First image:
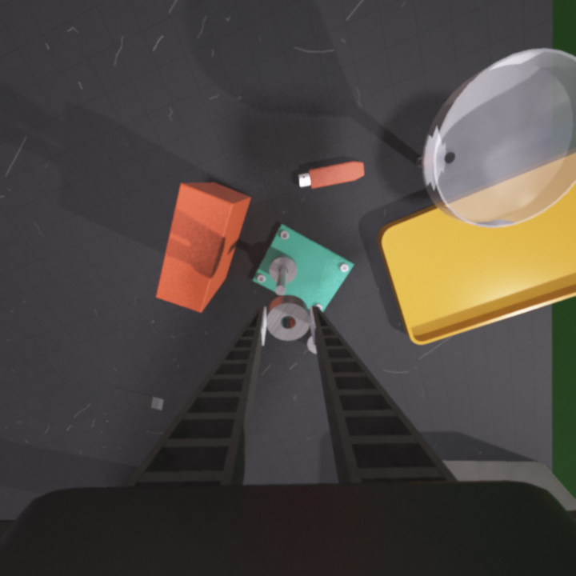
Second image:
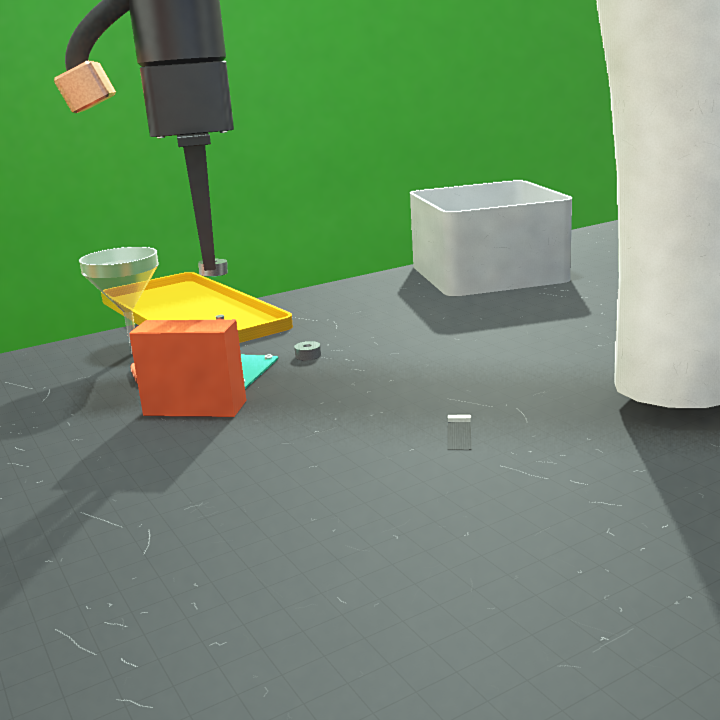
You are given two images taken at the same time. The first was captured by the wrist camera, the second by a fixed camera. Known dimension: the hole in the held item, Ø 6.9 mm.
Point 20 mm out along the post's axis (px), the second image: (216, 288)
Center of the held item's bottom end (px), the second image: (213, 273)
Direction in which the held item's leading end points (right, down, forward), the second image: [0.02, 0.95, 0.31]
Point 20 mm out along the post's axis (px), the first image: (278, 305)
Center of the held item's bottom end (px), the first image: (288, 313)

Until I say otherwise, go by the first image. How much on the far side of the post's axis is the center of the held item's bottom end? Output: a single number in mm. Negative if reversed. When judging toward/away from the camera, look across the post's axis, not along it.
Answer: -1
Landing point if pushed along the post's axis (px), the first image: (289, 289)
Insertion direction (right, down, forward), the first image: [0.02, -0.37, 0.93]
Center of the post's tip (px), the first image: (280, 290)

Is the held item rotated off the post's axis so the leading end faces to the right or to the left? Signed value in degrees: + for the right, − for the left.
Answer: -2
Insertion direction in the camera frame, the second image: [0.07, 0.94, 0.35]
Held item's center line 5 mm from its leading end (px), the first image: (288, 318)
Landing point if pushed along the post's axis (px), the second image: (218, 314)
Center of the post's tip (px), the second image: (219, 315)
